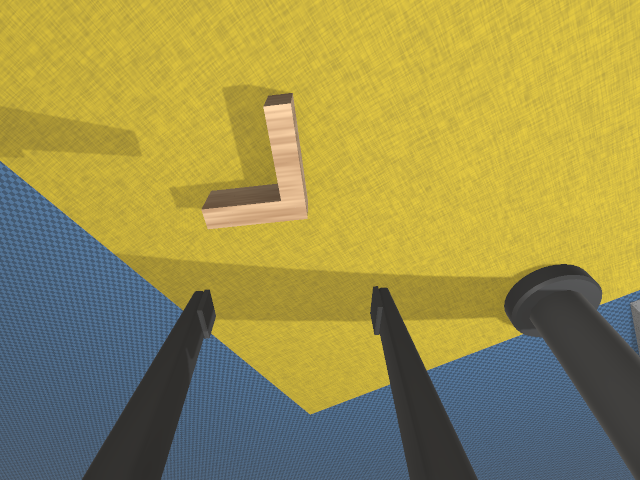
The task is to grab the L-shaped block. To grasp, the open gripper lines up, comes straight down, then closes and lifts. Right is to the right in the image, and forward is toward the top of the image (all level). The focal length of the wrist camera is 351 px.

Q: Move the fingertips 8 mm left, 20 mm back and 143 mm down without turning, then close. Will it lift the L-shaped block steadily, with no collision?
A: No

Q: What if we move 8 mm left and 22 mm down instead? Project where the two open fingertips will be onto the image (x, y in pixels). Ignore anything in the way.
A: (207, 272) and (349, 269)

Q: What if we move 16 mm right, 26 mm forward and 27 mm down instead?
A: (249, 223) and (399, 220)
